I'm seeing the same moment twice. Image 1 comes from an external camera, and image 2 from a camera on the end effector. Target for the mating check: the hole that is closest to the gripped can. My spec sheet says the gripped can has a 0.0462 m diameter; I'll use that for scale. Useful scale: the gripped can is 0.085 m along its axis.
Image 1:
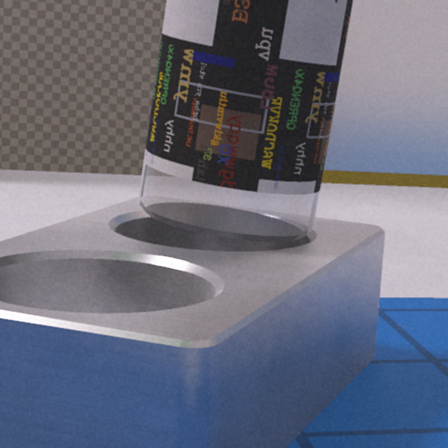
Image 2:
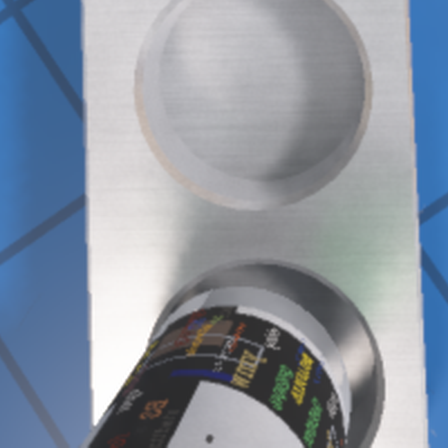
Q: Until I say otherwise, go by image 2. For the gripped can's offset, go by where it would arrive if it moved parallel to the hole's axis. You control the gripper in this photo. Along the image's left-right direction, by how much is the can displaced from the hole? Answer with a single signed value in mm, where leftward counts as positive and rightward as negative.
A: +3 mm
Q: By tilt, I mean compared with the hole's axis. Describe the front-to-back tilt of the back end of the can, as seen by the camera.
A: Leaning away from the camera
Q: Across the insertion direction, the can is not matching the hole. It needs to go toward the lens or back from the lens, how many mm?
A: Toward the lens, 1 mm.
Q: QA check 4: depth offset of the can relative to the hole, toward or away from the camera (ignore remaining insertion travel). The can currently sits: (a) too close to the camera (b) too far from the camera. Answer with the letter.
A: b
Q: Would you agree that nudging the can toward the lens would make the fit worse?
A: No
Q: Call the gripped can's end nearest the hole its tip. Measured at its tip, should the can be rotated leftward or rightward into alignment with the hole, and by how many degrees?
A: Leftward, 4.4°
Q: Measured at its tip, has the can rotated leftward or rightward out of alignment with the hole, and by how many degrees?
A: Rightward, 4.4°
